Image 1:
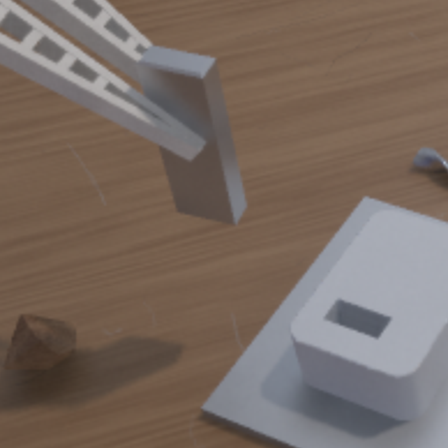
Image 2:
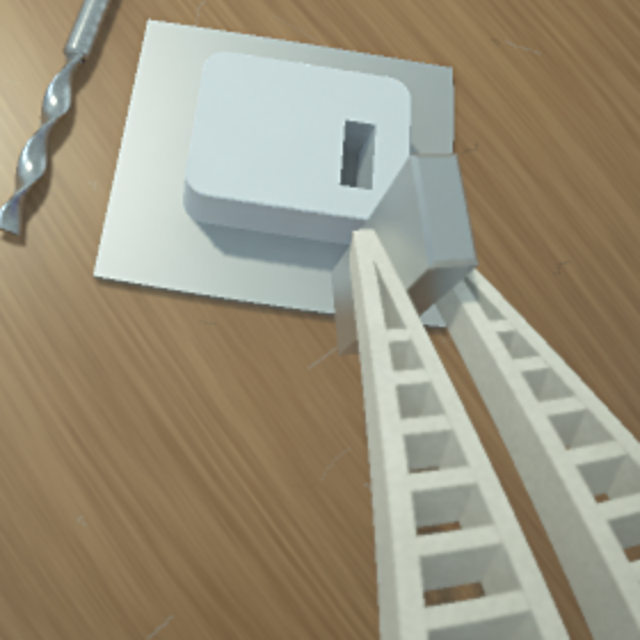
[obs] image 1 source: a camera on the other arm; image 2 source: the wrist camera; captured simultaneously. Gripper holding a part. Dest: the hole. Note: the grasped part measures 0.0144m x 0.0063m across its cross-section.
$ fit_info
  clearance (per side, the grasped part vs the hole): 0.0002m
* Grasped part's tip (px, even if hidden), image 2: [352, 313]
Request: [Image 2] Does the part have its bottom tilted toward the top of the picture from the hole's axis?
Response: No
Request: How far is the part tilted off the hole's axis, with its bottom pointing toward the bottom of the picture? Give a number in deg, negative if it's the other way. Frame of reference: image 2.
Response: 5
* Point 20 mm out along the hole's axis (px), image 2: [383, 112]
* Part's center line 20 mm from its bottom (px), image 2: [385, 276]
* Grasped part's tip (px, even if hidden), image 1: [212, 211]
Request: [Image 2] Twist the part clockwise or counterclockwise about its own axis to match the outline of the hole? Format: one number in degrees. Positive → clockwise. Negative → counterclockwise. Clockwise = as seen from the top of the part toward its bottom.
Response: 11
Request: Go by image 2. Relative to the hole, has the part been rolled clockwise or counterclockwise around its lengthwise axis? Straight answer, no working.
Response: Counterclockwise
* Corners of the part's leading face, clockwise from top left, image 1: [191, 197], [243, 209], [234, 224], [181, 212]
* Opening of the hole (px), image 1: [357, 318]
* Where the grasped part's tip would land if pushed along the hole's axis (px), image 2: [329, 332]
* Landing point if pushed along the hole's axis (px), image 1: [229, 263]
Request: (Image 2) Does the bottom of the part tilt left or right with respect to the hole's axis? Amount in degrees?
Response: 1 degree left
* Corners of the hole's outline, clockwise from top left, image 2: [345, 119], [376, 124], [371, 190], [339, 185]
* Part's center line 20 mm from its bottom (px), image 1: [197, 149]
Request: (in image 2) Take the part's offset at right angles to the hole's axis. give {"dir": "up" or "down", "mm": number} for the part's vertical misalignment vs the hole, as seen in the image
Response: {"dir": "down", "mm": 36.5}
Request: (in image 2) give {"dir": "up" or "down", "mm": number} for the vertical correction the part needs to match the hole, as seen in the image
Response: {"dir": "up", "mm": 36.5}
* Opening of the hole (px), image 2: [358, 154]
